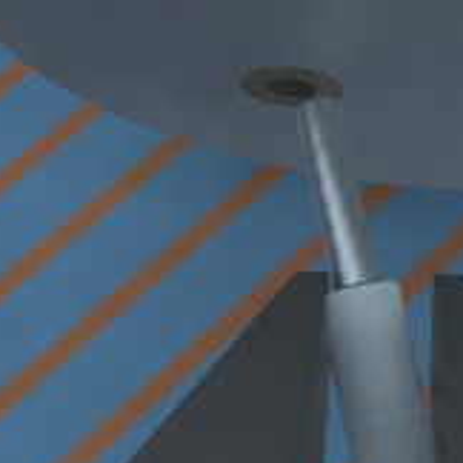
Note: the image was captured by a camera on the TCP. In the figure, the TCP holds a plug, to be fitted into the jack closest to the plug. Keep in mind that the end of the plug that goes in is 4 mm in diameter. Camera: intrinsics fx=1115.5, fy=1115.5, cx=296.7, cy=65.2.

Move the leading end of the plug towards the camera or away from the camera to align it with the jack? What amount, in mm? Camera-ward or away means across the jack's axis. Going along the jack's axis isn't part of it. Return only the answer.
0.9 mm away
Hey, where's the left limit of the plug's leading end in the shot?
(300, 103)
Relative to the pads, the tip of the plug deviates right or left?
left
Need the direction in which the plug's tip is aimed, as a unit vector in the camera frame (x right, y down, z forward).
[-0.20, -0.90, 0.39]
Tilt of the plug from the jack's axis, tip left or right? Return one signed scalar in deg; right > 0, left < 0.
-15.9
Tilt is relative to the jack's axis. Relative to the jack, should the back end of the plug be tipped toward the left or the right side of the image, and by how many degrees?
Toward the left side, 15.9 degrees
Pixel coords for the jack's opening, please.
(291, 87)
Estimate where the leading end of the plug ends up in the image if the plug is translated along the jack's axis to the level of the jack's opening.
(316, 85)
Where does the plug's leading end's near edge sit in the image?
(316, 94)
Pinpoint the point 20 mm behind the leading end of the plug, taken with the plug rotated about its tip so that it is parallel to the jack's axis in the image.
(298, 321)
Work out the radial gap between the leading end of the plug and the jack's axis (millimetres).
2.5
